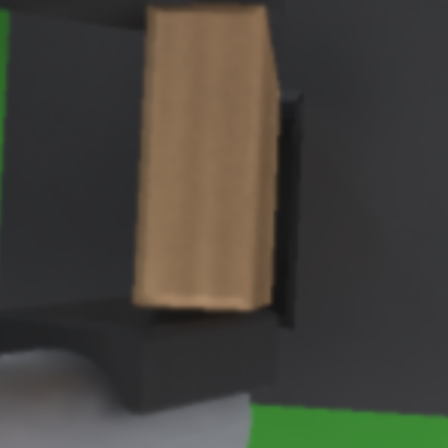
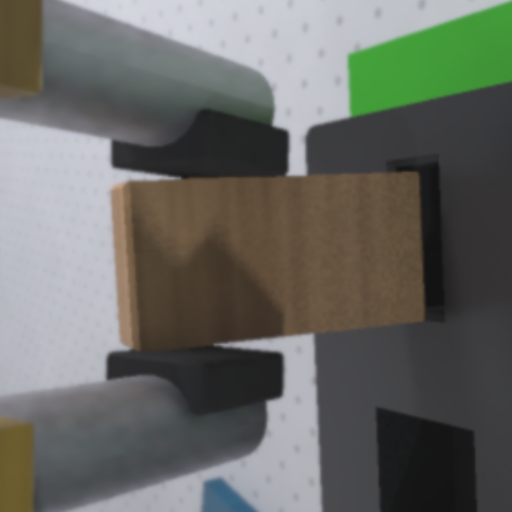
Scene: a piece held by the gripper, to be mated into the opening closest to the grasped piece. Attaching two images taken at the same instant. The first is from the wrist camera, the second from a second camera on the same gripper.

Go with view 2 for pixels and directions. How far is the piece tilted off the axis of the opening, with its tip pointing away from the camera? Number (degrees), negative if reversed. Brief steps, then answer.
If it were straight, the piece would be seen about 47° from end-on
It's seen about 57° from end-on
Its back end leans 57 - 47 = 10° away from the camera, so its tip points towards the camera
=> -10
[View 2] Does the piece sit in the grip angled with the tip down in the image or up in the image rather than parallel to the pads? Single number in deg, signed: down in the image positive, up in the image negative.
-5
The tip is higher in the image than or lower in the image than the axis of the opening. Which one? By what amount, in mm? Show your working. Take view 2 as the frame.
Tip at [409, 246], opening at [414, 239]
Gap along the axis ≈ 1.9 mm
Pushed straight in, it lands at [418, 245]
Its miss has a component of 7.0 px down in the image
Scale that way ≈ 6.21 px/mm
Offset = 7.0 / 6.21 = 1.1 mm
=> 1.1 mm lower
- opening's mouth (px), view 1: [244, 206]
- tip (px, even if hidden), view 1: [234, 195]
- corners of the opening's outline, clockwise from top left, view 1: [205, 98], [293, 99], [284, 317], [196, 313]
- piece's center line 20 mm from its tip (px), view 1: [222, 181]
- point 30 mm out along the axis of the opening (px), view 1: [173, 186]
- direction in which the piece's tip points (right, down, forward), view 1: [0.06, 0.08, 0.99]
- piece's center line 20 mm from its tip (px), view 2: [296, 254]
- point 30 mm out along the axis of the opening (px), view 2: [257, 249]
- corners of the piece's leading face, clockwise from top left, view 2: [393, 180], [419, 177], [425, 315], [399, 311]
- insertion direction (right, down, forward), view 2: [0.85, -0.07, 0.53]
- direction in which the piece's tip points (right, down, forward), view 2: [0.92, -0.07, 0.38]
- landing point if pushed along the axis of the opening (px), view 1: [238, 196]
